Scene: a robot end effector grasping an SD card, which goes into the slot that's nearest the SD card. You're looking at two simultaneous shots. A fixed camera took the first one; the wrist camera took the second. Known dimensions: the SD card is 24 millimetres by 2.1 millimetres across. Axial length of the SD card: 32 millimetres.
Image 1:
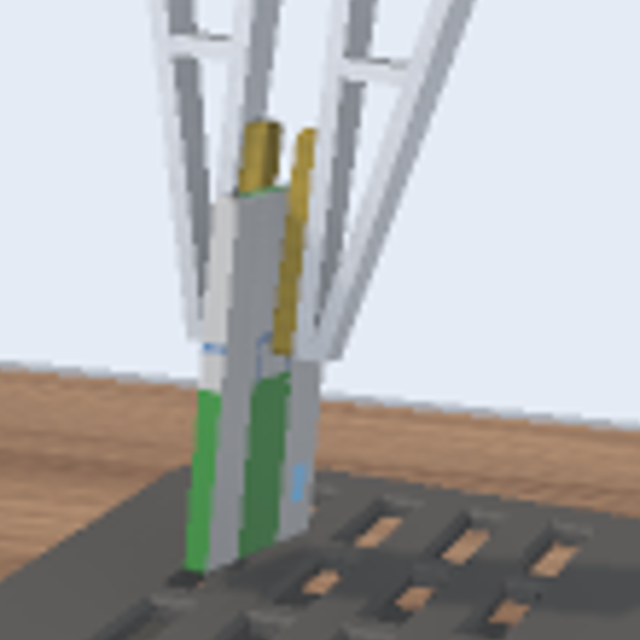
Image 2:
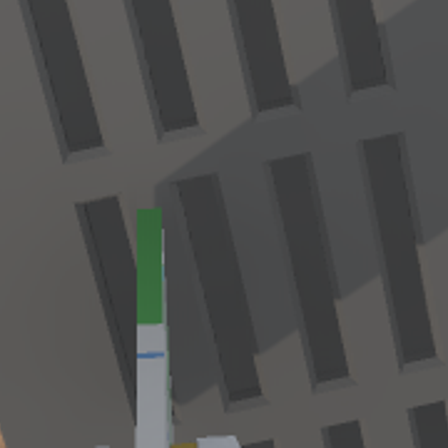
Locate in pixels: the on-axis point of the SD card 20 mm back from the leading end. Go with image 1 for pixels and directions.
(267, 325)

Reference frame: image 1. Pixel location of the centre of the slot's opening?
(220, 562)

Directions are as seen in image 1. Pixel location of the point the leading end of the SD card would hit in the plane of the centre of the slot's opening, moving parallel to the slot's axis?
(246, 565)

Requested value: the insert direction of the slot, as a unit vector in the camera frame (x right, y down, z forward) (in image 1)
[-0.11, 0.97, 0.22]

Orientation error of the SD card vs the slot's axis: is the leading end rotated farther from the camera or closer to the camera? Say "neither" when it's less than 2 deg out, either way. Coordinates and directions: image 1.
neither

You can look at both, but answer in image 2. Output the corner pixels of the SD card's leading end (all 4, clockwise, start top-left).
(137, 208), (161, 206), (172, 423), (149, 424)

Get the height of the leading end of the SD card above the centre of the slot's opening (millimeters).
1.4

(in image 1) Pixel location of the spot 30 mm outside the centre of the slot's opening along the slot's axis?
(260, 225)

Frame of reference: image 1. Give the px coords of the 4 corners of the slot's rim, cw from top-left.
(169, 584), (234, 535), (267, 540), (204, 590)

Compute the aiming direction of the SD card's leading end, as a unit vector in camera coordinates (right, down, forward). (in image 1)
[-0.07, 0.97, 0.22]

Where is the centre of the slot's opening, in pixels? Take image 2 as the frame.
(130, 317)

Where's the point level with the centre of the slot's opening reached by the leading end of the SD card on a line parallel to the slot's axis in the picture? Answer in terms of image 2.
(154, 309)

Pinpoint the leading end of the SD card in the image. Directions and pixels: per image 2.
(155, 319)

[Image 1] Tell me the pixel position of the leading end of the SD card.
(248, 550)

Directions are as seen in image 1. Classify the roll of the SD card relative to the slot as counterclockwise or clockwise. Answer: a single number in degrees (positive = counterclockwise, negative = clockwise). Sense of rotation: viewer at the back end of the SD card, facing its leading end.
-9

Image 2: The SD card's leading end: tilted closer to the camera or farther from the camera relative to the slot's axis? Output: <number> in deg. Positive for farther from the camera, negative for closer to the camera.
-1
